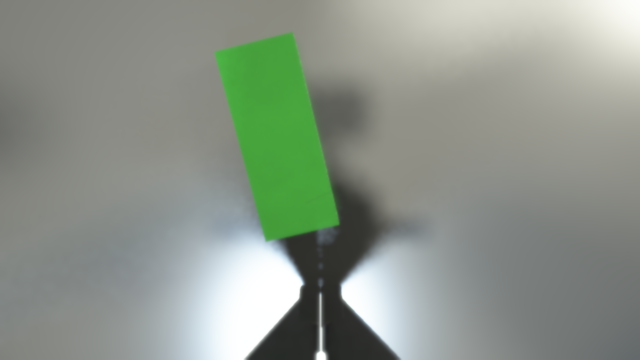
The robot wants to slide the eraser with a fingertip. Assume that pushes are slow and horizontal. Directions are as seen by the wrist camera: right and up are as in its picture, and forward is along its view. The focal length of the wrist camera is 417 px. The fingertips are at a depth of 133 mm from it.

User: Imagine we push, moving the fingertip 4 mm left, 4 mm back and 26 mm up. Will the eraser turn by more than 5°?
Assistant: No
